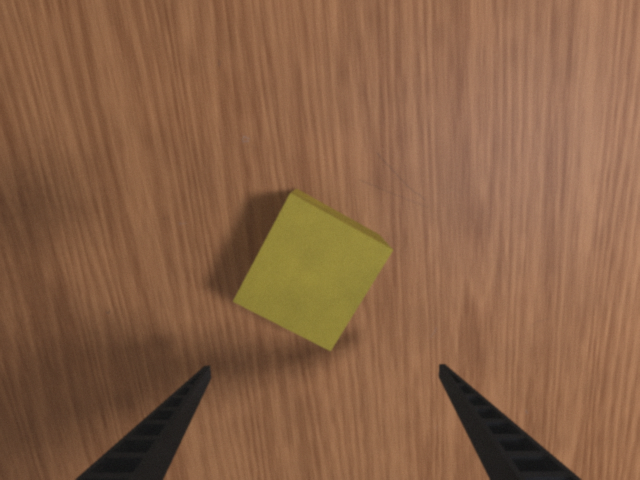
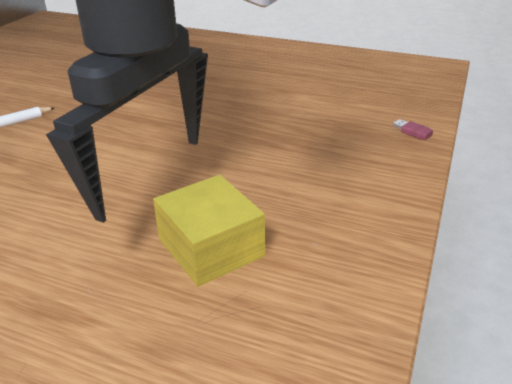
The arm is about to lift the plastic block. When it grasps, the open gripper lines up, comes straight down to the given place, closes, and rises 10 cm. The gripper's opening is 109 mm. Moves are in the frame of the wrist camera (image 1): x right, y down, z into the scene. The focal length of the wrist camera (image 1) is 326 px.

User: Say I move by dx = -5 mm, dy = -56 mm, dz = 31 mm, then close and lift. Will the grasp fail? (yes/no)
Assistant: no

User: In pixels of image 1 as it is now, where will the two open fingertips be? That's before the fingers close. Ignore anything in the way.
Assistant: [219, 253] and [409, 251]
